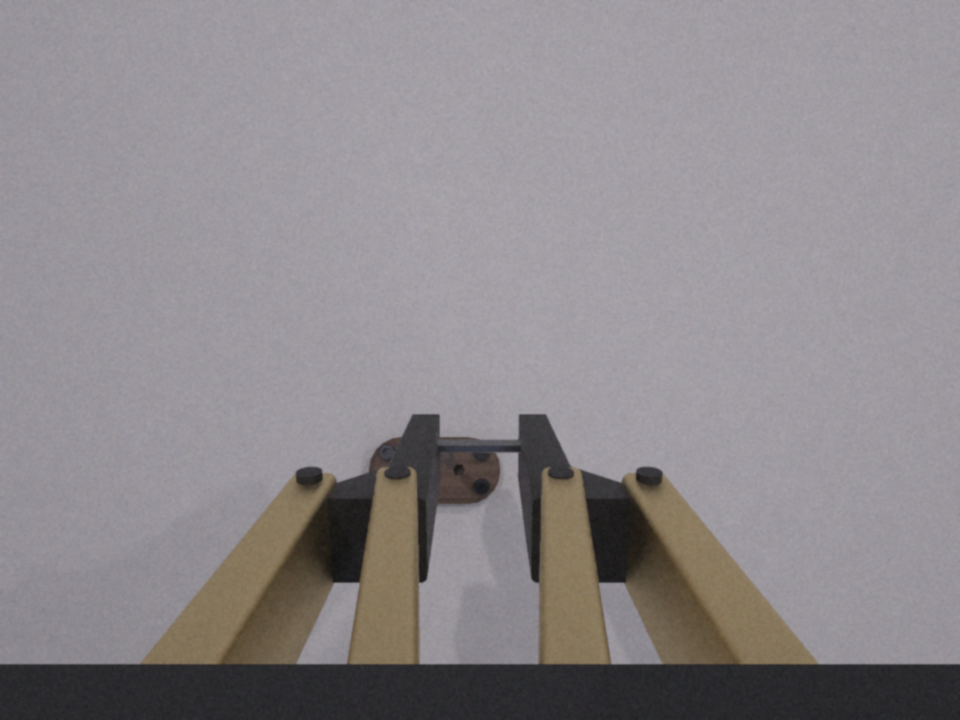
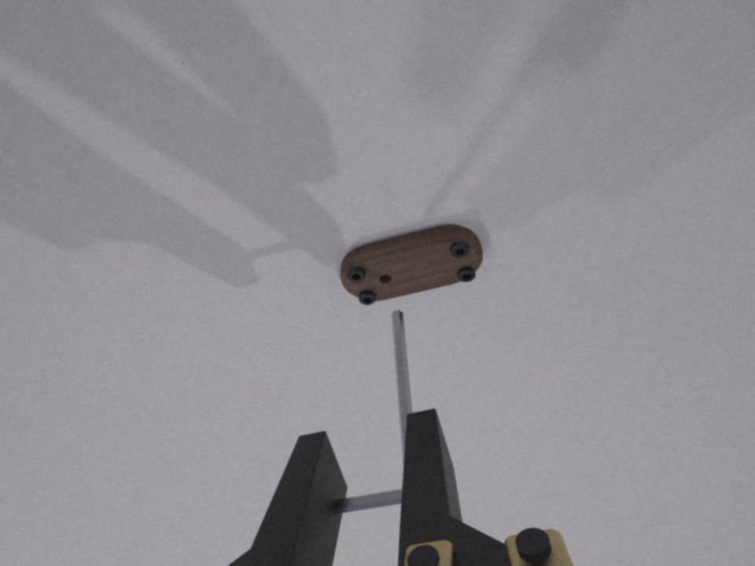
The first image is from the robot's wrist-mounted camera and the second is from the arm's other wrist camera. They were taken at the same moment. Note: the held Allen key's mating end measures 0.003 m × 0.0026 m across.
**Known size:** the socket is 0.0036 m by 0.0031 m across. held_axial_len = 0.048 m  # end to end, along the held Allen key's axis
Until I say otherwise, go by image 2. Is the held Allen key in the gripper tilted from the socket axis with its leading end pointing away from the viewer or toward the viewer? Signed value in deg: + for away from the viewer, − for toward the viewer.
-1
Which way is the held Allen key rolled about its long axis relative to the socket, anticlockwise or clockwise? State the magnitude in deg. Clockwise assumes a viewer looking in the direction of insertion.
0 degrees
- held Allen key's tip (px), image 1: (450, 464)
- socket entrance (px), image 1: (459, 470)
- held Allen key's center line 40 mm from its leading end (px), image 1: (445, 449)
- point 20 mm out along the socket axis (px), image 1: (457, 465)
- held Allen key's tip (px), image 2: (397, 313)
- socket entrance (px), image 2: (385, 279)
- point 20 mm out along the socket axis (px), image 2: (390, 339)
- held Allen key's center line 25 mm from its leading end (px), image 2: (404, 400)
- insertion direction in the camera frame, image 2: [-0.05, -0.73, 0.68]
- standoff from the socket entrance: 11.9 mm
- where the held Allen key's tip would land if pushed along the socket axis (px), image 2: (394, 278)
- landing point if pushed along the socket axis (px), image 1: (451, 467)
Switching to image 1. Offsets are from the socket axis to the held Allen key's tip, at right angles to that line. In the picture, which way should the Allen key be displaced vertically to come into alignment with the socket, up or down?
Down
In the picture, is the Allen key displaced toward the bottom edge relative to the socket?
No
